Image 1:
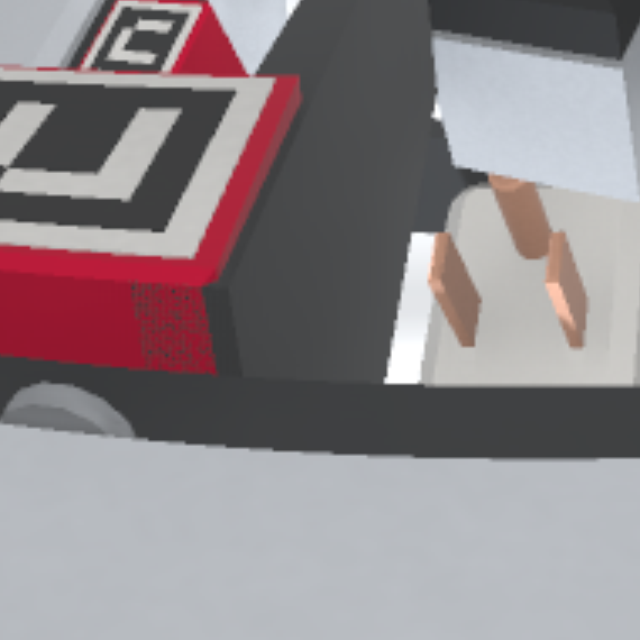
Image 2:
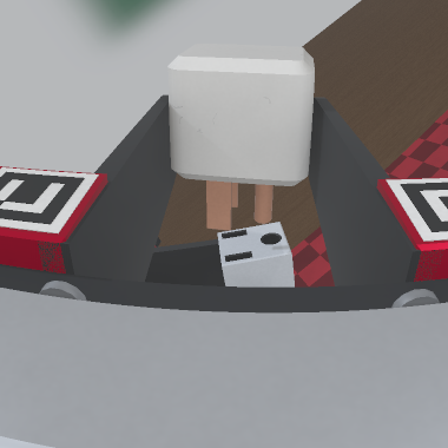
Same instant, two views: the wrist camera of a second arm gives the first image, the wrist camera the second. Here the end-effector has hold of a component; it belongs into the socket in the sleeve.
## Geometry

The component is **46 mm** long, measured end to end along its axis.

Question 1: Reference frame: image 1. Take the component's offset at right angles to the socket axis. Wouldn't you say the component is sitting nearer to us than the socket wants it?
No
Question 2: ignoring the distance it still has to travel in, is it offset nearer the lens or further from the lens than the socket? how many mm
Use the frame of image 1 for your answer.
further from the lens, 3.0 mm
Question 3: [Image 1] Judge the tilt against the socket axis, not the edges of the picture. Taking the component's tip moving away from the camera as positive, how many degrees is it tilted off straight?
-8°
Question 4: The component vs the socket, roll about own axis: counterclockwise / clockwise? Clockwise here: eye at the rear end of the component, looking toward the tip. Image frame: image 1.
clockwise
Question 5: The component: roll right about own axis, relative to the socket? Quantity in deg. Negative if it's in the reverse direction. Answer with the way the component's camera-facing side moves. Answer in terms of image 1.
14
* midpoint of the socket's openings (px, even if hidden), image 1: (584, 111)
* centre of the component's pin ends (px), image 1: (501, 214)
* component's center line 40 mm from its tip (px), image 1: (566, 375)
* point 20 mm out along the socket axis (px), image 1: (605, 241)
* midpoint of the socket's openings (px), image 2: (252, 242)
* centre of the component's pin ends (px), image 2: (241, 218)
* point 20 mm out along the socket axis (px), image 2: (244, 186)
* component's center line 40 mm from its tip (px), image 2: (244, 76)
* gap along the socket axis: 15.8 mm
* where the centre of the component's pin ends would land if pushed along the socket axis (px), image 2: (248, 263)
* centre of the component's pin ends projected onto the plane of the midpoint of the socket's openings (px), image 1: (476, 111)
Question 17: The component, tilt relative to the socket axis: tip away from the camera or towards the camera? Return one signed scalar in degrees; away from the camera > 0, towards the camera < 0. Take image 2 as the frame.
0
